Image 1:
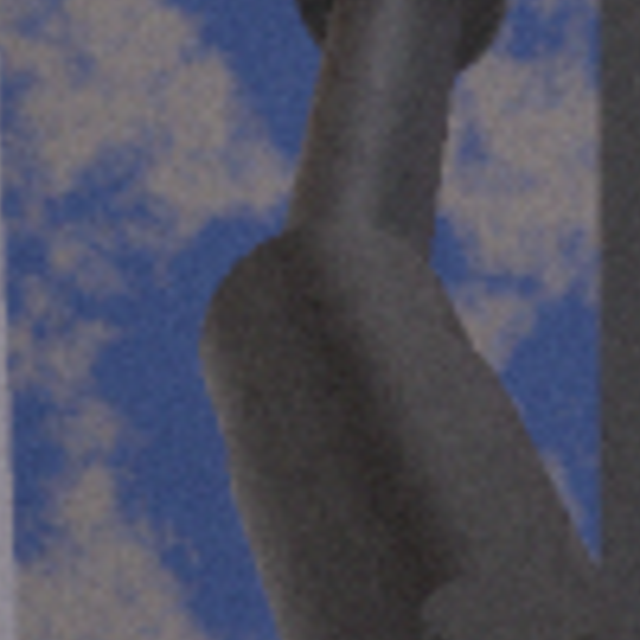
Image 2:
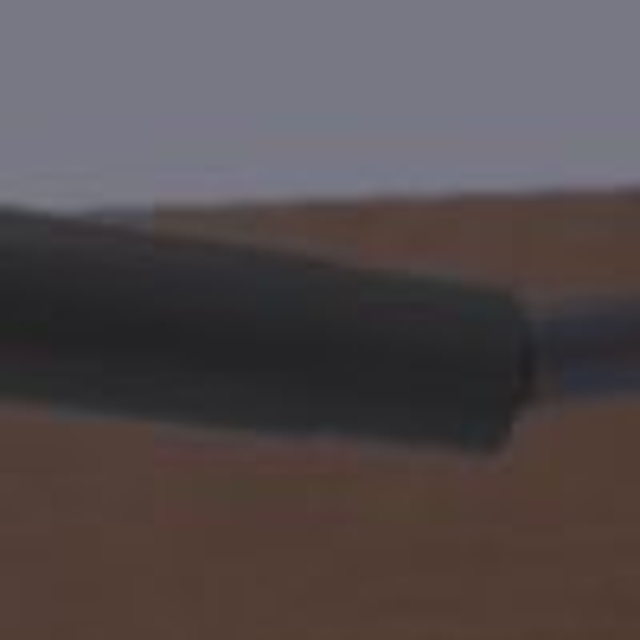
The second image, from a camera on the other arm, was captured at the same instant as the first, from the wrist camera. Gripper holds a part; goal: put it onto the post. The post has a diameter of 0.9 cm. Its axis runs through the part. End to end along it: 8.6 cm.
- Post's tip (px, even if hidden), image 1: (344, 311)
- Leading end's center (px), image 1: (326, 339)
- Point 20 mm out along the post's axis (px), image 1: (316, 468)
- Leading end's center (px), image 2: (499, 372)
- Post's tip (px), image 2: (516, 356)
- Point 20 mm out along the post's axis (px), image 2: (277, 382)
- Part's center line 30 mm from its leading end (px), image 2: (136, 323)
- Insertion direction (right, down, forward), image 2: [0.97, -0.10, 0.22]
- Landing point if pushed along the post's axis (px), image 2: (520, 369)
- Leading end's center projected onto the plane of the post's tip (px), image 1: (329, 326)

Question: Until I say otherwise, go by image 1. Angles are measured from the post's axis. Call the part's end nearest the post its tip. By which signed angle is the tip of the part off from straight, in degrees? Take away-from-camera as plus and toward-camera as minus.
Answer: +3.8°

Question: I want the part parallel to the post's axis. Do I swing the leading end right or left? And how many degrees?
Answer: Right, 13.2°

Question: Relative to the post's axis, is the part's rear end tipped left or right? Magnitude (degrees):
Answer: Right, 13.2°

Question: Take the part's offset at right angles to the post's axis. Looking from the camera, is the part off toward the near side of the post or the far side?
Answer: Far side

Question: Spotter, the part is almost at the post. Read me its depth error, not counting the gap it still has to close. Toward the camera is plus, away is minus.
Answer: -1.1 mm
